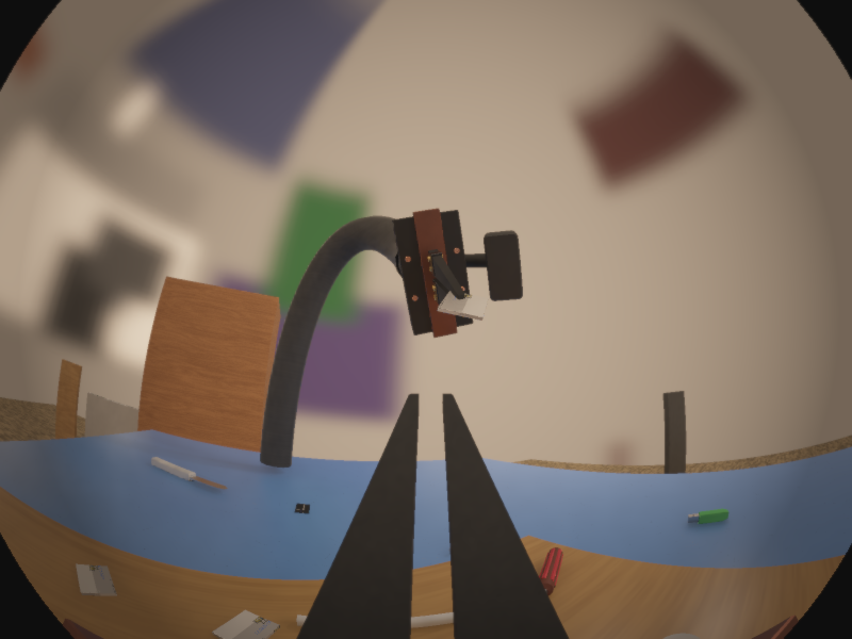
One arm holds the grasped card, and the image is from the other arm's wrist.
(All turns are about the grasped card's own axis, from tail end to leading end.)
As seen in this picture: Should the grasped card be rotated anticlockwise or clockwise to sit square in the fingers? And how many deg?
anticlockwise, 16.4°

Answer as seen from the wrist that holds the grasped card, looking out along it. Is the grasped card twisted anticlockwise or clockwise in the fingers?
anticlockwise
